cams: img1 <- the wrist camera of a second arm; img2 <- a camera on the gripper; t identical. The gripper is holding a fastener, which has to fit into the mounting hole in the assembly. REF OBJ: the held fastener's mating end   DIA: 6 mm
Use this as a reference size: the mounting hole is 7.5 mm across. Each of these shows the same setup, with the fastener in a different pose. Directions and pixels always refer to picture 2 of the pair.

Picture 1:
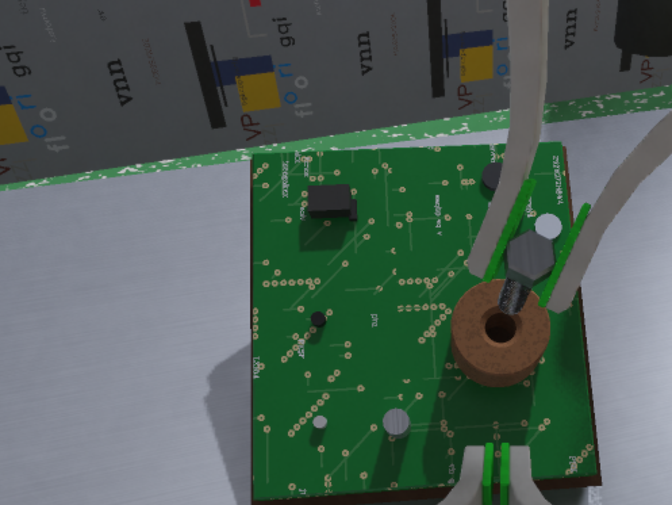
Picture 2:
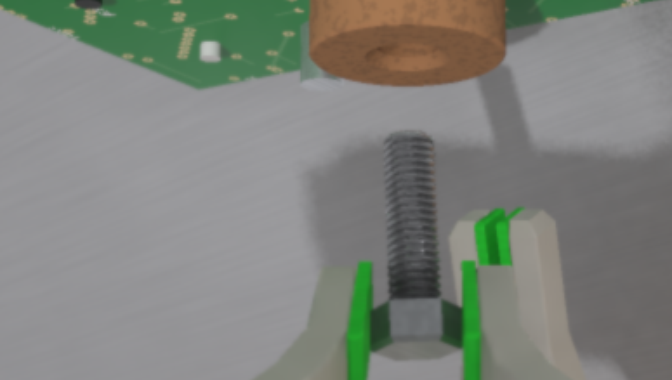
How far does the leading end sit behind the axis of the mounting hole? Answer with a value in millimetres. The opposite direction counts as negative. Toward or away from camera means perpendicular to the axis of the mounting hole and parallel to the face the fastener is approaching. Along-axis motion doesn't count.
-3
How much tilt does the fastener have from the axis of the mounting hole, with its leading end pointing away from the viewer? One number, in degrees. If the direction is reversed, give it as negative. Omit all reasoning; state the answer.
7
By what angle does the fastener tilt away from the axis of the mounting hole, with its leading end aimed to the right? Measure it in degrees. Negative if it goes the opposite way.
-2
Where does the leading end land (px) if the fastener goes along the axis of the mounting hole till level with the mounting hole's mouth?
(408, 50)

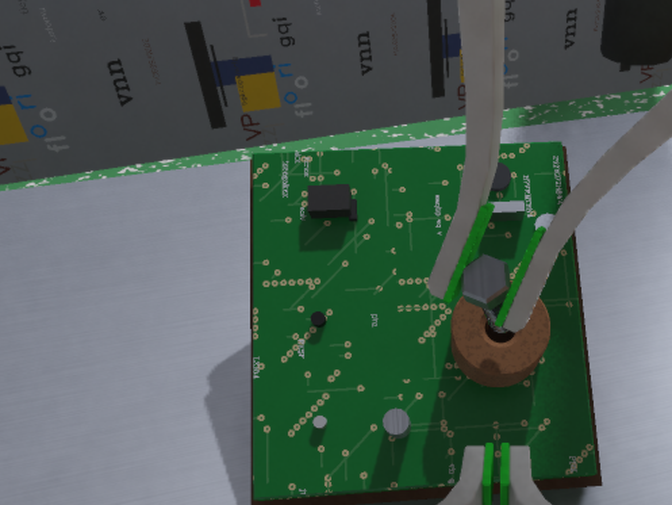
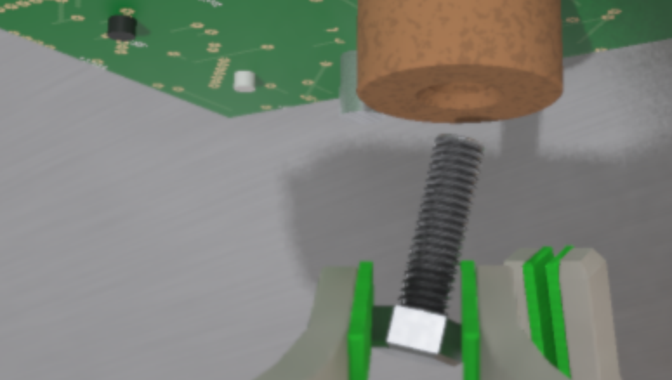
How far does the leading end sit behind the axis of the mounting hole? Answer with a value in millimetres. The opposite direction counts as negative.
0
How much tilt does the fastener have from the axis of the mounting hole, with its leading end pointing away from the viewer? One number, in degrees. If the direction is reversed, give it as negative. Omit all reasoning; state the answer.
0
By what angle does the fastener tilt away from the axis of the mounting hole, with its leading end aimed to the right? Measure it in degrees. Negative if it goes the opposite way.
13
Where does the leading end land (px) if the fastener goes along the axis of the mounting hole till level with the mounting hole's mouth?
(460, 96)

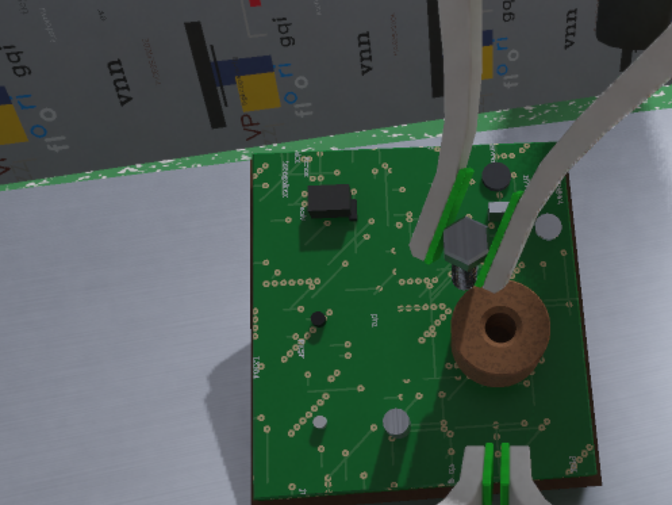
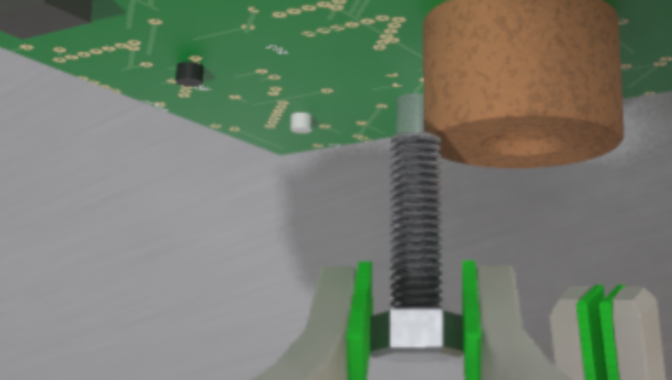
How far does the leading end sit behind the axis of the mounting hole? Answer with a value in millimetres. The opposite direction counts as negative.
-7
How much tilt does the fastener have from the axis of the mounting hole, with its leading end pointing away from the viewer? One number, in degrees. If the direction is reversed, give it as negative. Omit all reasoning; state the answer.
0
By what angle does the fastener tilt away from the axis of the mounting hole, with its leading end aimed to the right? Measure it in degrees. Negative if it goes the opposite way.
0
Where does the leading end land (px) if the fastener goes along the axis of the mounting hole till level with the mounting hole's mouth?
(415, 129)
